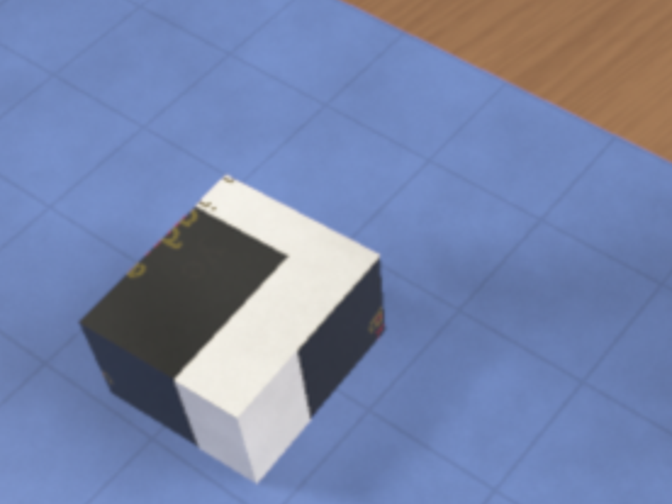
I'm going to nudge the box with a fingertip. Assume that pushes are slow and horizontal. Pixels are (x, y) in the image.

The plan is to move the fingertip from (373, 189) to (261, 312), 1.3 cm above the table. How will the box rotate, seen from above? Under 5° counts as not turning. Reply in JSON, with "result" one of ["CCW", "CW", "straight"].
{"result": "straight"}
